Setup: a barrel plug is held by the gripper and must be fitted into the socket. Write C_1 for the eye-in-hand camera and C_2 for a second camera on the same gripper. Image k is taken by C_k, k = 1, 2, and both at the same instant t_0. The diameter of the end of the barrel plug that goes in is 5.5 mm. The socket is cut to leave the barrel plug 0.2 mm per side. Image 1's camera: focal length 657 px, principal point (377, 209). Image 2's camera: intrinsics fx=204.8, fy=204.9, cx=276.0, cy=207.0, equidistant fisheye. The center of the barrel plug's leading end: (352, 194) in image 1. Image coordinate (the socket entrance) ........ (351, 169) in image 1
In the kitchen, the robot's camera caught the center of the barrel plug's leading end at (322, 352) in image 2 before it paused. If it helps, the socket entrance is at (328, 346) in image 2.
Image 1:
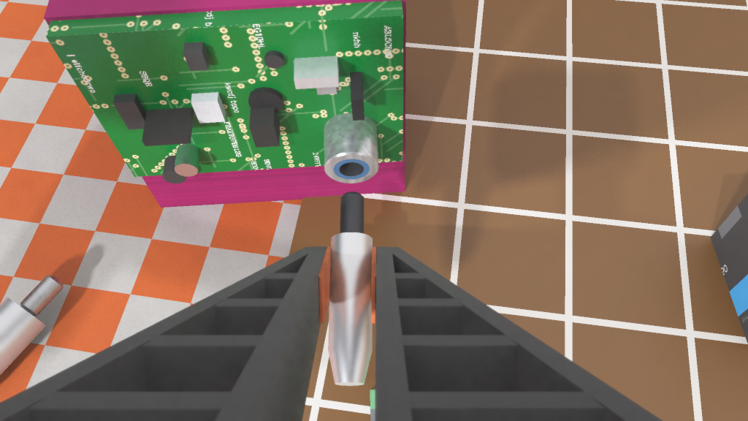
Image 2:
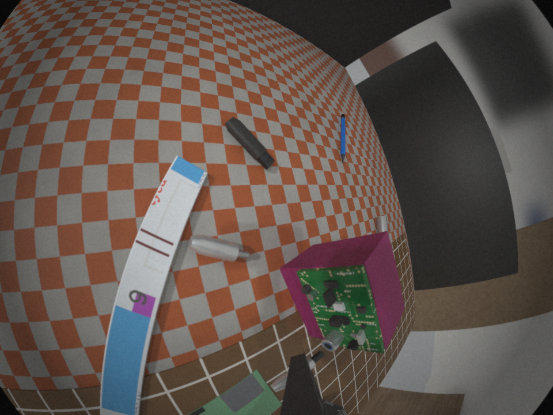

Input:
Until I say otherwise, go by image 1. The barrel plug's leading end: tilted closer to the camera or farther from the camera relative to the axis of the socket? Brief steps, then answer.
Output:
If it were straight, the barrel plug would be seen about 58° from end-on
It's seen about 67° from end-on
Its back end leans 67 - 58 = 9° farther from the camera, so its leading end points closer to the camera
Answer: Closer
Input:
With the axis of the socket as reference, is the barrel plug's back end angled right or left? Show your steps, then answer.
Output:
Leading end at (352, 194)
30 mm back along its center line: (350, 322)
If it were straight, that would be at (356, 315)
The difference has a component of 6.4 px left
At about 4.68 px/mm, that's 6.4 / 4.68 = 1.4 mm
Its back end leans asin(1.4 / 30) = 3° that way, so its leading end points right
Answer: Left
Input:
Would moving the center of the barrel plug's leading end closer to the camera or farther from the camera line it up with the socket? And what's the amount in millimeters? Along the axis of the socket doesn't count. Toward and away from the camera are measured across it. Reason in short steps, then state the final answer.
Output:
Image 1: leading end at (352, 194), socket at (351, 169)
Image 2: leading end at (322, 352), socket at (328, 346)
Let g be the gap along the axis, d the offset away from image 1's camera, and s the offset to the right in image 1
s ≈ 0.0 mm
In image 1 it looks 6.0 mm out along the axis: 0.83 g + 0.56 d = 6.0
In image 2 it looks 0.0 mm across the axis (right is positive): -0.79 d + 0.61 s = 0.0
Solving: g = 7.2 mm, d = 0.0 mm
Answer: 0.0 mm
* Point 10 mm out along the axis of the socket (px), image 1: (352, 205)
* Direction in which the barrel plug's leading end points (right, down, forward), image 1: [0.00, -0.93, 0.37]
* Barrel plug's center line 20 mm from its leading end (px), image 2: (301, 369)
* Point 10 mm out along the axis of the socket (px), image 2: (320, 355)
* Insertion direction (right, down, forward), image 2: [0.69, -0.28, 0.67]
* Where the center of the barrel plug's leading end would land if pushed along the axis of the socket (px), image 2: (327, 346)
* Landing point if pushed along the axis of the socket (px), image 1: (351, 169)
